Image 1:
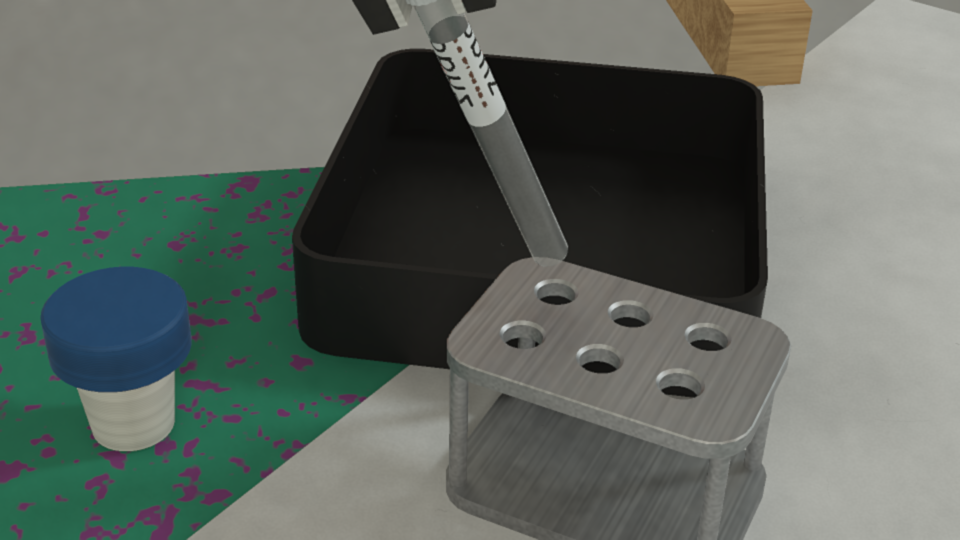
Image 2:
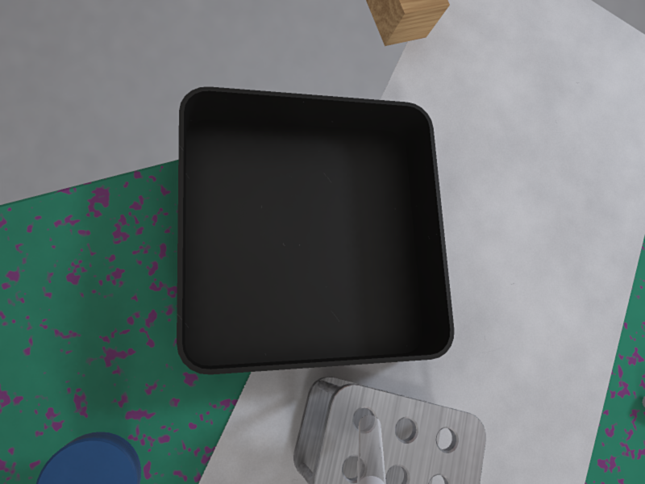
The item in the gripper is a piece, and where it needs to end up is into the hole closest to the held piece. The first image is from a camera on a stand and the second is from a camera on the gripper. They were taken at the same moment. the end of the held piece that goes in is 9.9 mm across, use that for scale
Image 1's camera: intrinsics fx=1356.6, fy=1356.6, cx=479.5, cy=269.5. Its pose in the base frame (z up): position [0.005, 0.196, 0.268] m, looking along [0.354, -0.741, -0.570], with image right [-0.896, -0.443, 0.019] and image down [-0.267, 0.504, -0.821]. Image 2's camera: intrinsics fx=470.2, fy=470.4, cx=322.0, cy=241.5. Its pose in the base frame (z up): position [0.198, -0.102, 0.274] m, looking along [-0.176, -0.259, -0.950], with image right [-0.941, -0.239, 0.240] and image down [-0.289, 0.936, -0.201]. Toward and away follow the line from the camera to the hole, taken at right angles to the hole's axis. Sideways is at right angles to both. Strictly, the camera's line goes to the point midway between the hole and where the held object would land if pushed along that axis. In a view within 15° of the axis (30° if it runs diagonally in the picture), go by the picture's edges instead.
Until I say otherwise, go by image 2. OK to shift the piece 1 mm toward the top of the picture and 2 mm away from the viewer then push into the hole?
No. Swing the piece's tail end 21° toward the top of the picture and 11° away from the viewer, pivoting on its tip. Then make that move, and guide it straight in.
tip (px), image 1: (551, 254)
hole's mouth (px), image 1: (556, 291)
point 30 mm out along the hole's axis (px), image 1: (562, 198)
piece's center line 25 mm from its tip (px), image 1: (521, 189)
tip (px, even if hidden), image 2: (369, 424)
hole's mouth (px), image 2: (364, 419)
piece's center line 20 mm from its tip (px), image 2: (370, 445)
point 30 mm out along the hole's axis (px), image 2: (388, 431)
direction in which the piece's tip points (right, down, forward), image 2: [0.09, -0.04, 1.00]
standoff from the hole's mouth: 12 mm
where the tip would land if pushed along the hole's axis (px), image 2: (361, 420)
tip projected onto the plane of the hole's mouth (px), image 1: (549, 291)
